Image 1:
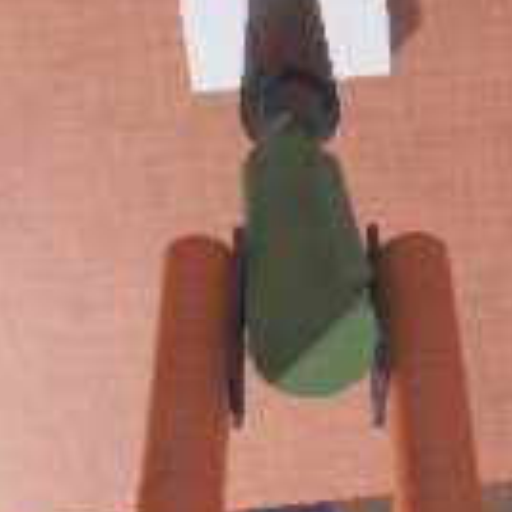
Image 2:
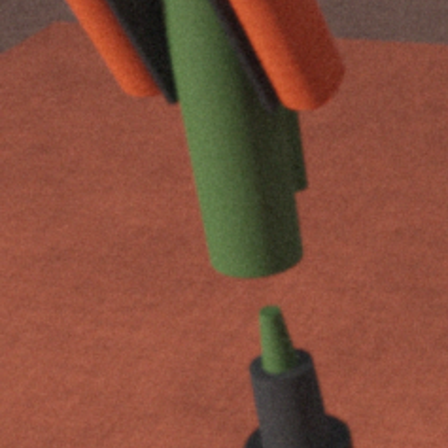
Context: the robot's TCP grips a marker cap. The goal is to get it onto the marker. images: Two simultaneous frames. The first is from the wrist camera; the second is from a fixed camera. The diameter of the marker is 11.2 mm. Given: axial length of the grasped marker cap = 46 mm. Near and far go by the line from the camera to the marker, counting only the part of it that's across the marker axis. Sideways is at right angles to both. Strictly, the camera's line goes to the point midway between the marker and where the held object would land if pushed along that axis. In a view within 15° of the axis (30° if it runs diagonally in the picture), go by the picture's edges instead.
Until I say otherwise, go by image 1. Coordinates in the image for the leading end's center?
(287, 178)

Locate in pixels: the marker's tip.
(293, 165)

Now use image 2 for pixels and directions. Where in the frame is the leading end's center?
(257, 257)

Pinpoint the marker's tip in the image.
(269, 310)

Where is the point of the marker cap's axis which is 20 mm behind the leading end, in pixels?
(237, 138)

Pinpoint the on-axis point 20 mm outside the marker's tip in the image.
(245, 195)

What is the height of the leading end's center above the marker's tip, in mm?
8.5

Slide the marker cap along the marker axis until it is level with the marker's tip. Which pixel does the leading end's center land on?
(268, 305)

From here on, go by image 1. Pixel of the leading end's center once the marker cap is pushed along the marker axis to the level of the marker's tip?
(286, 157)

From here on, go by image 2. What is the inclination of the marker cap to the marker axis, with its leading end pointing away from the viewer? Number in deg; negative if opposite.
1.3

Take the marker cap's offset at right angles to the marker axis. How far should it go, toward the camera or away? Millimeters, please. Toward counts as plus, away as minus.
+1.7 mm

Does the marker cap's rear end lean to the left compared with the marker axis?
No

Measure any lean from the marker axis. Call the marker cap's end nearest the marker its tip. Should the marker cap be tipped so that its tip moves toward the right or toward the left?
Its tip should move toward the right.
